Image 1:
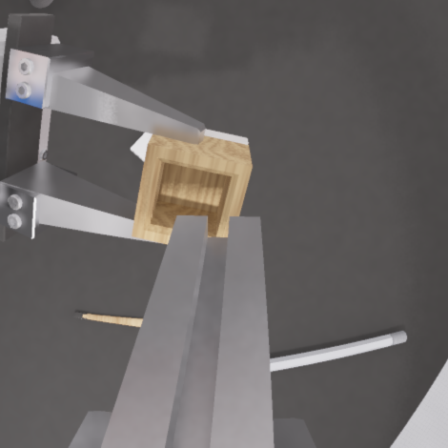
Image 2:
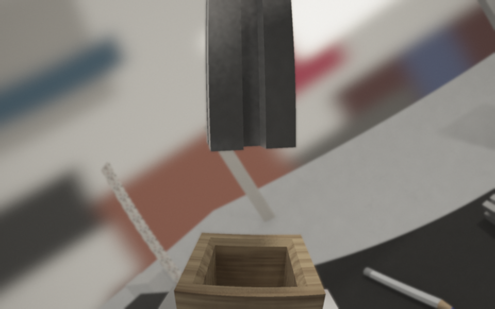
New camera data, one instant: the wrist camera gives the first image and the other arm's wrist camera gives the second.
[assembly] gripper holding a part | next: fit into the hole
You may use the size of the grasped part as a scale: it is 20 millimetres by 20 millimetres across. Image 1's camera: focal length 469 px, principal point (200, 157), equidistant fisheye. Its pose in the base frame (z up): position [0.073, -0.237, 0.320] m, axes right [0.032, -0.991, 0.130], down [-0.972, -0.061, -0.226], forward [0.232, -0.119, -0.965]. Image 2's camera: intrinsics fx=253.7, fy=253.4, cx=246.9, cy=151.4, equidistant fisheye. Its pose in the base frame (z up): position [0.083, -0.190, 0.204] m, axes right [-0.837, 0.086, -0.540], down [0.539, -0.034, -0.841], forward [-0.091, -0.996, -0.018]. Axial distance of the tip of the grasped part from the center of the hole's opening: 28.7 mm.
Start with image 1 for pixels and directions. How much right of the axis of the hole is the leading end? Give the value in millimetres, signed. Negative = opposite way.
9.1
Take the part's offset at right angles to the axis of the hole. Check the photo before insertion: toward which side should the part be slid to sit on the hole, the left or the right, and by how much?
The left, 9.1 mm
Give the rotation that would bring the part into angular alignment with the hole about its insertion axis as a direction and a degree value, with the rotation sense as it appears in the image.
clockwise 12.8 deg
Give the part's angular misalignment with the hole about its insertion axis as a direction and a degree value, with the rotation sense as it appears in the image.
anticlockwise 12.8 deg
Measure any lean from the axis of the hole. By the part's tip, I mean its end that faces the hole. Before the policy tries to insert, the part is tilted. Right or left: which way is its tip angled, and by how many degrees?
Right, 2.6 degrees
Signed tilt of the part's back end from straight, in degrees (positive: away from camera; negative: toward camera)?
-2.4°
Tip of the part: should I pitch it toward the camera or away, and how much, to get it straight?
Toward, 2.4°
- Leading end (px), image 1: (218, 252)
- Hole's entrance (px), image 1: (189, 203)
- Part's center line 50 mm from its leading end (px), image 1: (201, 399)
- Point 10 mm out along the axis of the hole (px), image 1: (187, 218)
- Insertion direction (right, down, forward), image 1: [0.04, -0.33, 0.94]
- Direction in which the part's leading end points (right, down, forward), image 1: [0.09, -0.29, 0.95]
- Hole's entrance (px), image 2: (250, 259)
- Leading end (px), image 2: (246, 144)
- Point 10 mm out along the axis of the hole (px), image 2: (251, 223)
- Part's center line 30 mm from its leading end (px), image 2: (244, 33)
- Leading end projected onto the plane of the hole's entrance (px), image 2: (245, 243)
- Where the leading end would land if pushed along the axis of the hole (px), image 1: (219, 204)
